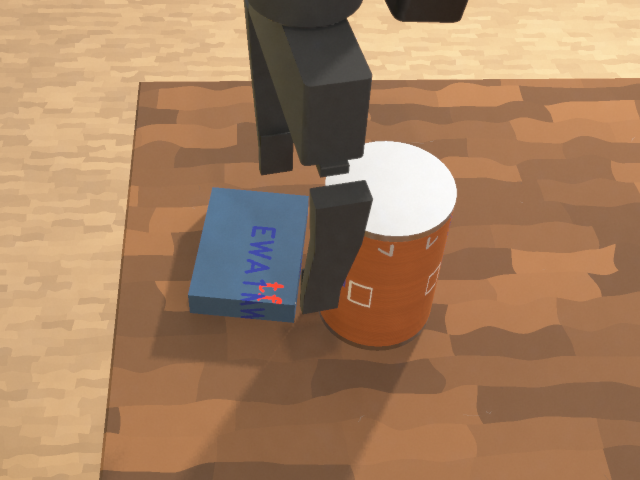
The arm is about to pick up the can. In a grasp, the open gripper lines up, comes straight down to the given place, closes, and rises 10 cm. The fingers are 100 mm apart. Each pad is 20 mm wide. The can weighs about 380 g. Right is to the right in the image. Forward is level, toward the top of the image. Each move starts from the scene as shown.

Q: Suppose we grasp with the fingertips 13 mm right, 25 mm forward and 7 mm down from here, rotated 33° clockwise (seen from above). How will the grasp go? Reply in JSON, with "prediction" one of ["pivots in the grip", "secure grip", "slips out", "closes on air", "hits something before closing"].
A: {"prediction": "slips out"}

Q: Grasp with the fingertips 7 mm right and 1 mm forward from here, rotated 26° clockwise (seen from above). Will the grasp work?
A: No

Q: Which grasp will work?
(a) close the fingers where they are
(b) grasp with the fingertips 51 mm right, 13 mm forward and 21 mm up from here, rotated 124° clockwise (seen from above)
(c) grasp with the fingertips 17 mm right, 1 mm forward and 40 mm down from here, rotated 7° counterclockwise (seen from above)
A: (b)
